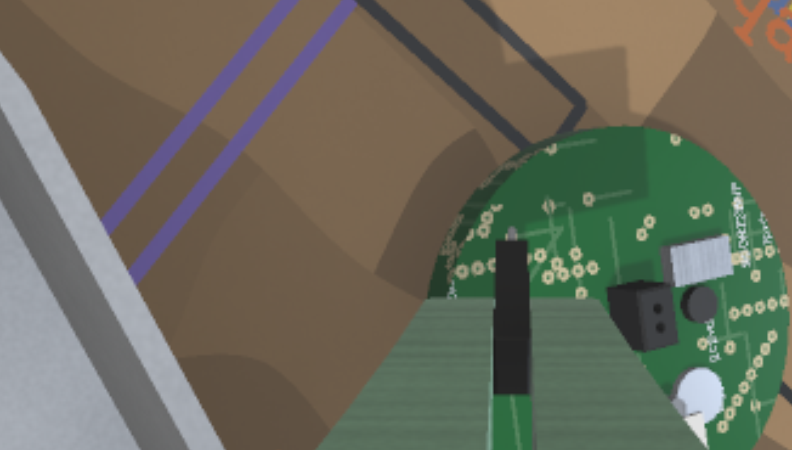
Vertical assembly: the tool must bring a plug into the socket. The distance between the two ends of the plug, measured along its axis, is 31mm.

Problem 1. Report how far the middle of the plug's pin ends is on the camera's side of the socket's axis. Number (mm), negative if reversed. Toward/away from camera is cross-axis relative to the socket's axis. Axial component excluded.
26.4
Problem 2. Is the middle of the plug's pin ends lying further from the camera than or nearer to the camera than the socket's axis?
nearer
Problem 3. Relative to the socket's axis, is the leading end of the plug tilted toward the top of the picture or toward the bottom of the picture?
up
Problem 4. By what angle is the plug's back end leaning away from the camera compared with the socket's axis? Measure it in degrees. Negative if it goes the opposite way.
-25
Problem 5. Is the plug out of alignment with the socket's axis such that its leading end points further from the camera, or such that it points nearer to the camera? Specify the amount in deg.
further, 25 deg
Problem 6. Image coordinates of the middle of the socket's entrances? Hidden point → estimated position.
(659, 318)
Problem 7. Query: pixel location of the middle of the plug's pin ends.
(511, 240)
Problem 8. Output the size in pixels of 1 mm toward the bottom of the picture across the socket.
7.7
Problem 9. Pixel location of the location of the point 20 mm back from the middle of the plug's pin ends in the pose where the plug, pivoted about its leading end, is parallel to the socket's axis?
(602, 247)
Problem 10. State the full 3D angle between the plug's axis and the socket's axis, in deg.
34 deg
